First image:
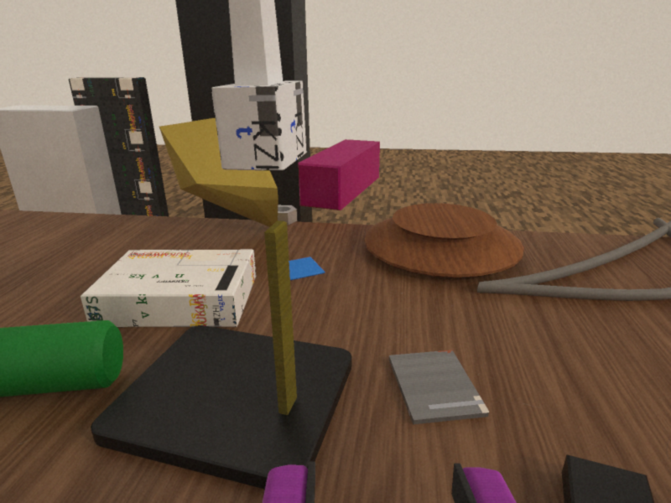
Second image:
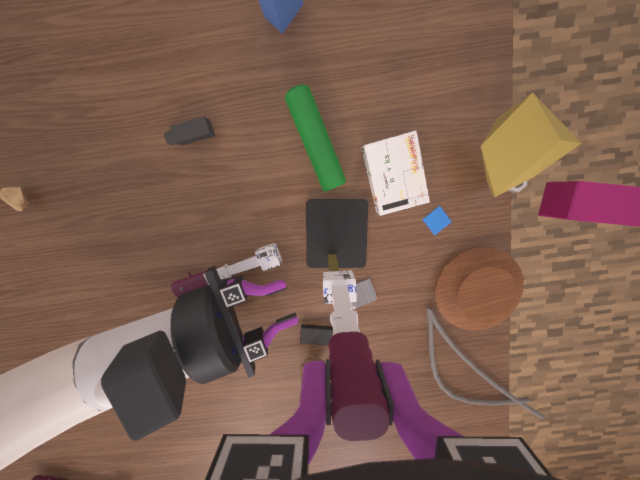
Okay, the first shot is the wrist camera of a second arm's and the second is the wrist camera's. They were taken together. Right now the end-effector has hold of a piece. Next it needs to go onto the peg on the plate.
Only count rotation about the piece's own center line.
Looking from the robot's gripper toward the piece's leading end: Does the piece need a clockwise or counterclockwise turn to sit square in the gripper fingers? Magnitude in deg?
clockwise, 5°
